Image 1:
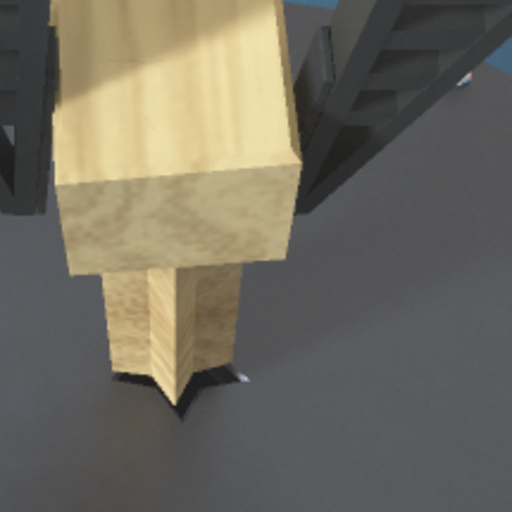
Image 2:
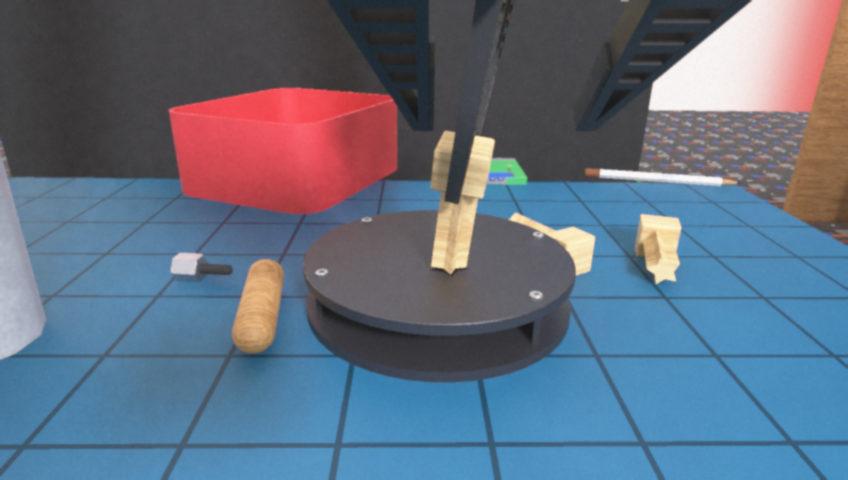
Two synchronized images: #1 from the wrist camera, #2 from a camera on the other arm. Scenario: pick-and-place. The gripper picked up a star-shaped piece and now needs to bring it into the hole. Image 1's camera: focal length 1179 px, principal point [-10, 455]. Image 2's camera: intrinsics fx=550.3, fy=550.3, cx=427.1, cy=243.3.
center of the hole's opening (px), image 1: [177, 360]
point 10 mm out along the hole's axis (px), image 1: [187, 324]
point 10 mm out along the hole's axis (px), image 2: [449, 249]
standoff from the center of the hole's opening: 3 mm
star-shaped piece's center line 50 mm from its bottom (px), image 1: [169, 159]
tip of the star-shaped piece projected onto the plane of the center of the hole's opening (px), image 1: [168, 358]
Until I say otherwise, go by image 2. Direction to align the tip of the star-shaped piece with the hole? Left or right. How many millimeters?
right, 1 mm
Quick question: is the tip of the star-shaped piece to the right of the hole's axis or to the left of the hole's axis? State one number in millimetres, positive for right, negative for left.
-1
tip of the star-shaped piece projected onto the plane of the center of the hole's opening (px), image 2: [447, 268]
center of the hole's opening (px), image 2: [448, 266]
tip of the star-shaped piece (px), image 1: [170, 349]
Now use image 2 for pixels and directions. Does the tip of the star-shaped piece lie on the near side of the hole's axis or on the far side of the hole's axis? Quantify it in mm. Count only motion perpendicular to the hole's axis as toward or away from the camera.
near side, 1 mm
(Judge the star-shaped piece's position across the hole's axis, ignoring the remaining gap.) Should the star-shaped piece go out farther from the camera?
Yes
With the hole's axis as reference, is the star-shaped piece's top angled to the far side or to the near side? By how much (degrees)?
near side, 9°
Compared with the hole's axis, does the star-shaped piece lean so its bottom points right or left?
left
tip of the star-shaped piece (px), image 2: [447, 263]
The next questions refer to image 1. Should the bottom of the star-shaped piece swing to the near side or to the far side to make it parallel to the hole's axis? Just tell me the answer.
near side
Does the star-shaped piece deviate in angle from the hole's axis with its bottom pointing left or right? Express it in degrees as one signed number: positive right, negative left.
+6
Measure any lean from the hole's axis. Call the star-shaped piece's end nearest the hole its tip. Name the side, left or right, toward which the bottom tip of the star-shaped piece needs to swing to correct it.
left
